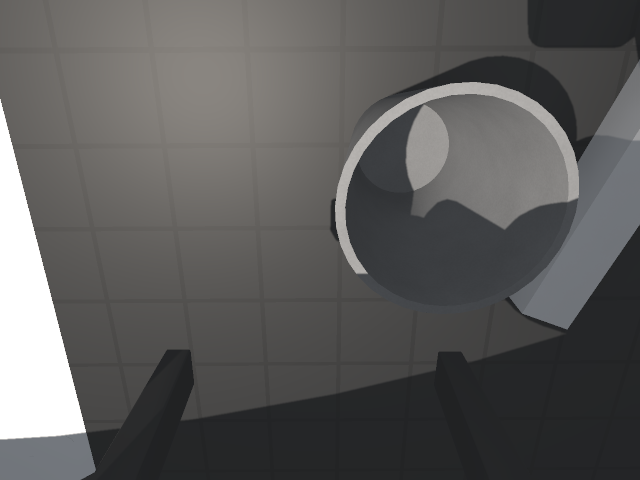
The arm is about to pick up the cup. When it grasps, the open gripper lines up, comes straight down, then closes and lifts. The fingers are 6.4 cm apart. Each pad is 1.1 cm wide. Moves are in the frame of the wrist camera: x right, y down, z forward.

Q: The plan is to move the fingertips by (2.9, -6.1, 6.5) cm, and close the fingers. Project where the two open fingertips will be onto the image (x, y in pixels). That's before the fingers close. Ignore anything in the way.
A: (309, 171) and (467, 173)

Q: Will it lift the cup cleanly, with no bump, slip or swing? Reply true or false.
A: true

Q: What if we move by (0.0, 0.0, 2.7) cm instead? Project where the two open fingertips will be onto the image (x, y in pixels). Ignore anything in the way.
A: (215, 344) and (414, 345)

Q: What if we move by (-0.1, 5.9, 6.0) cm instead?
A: (231, 477) and (394, 477)

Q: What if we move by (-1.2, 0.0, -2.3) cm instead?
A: (104, 398) and (407, 400)

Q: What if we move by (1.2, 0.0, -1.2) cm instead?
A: (227, 381) and (497, 383)
